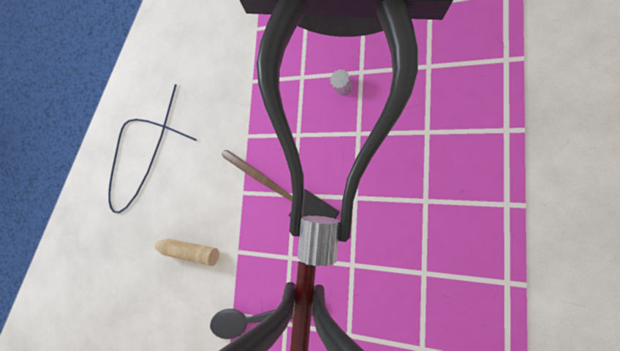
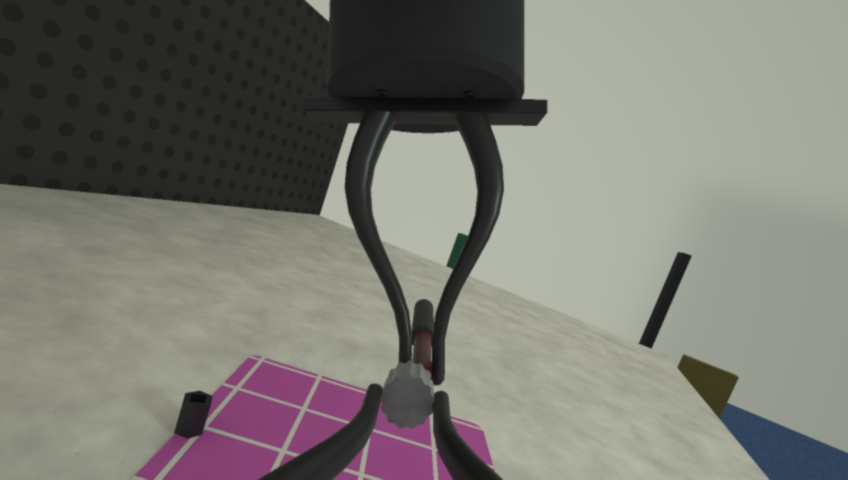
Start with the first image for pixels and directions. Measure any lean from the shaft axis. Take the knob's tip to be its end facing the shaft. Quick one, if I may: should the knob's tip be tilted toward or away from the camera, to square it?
Toward
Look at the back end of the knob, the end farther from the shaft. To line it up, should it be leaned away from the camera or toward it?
Away
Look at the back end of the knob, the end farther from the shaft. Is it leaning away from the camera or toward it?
Toward it
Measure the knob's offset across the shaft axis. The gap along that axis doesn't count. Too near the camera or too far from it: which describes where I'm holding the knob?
Too far from it.
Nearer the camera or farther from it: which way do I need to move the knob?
Nearer the camera.
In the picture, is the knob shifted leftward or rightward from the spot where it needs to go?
It's shifted rightward.
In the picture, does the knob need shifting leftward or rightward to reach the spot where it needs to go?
It needs shifting leftward.
